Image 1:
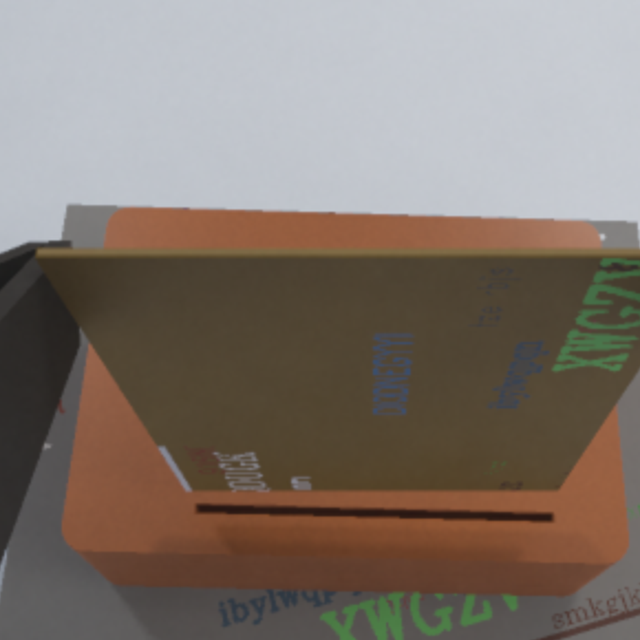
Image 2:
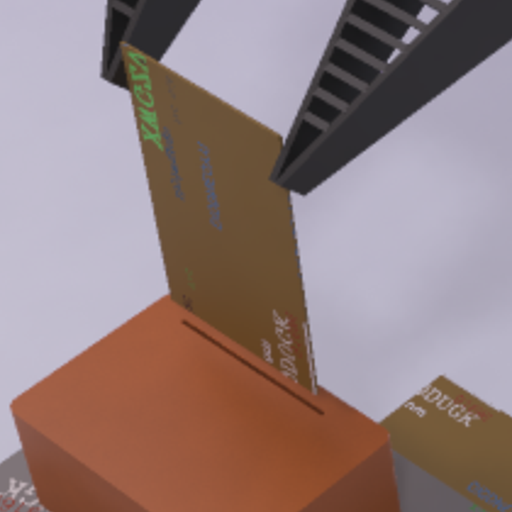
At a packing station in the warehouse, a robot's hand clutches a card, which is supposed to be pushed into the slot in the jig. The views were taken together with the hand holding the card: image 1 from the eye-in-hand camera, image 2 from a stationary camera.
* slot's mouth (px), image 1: (374, 512)
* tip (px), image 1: (372, 488)
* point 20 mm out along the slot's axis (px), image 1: (380, 483)
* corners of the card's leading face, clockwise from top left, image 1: (196, 484), (548, 484), (548, 491), (195, 491)
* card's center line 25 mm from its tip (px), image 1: (372, 444)
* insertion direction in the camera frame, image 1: [-0.03, 0.51, 0.86]
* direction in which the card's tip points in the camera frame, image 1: [0.00, 0.51, 0.86]
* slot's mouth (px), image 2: (251, 366)
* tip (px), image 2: (243, 346)
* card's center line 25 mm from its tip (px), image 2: (231, 276)
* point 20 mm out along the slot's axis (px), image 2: (240, 310)
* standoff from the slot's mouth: 0.9 cm
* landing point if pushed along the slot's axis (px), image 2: (248, 371)
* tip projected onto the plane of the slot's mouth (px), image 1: (370, 501)

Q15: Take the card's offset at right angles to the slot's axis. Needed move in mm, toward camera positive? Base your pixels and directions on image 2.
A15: -2 mm

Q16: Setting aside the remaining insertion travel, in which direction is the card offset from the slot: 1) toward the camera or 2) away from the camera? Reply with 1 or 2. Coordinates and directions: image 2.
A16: 1

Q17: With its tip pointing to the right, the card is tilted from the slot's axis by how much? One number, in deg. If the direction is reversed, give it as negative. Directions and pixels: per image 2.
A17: -1.2

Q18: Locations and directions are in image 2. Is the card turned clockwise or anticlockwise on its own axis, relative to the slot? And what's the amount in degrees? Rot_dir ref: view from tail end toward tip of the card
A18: 1.0° anticlockwise

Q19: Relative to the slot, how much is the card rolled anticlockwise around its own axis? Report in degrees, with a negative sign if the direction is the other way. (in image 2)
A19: 1.0

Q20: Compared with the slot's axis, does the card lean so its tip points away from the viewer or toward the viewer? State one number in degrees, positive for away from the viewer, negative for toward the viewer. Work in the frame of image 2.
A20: 1.5

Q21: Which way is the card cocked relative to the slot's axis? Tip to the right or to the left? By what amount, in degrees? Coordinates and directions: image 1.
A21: 1.9° right

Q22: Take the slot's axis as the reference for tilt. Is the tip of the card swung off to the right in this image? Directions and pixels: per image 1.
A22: Yes.
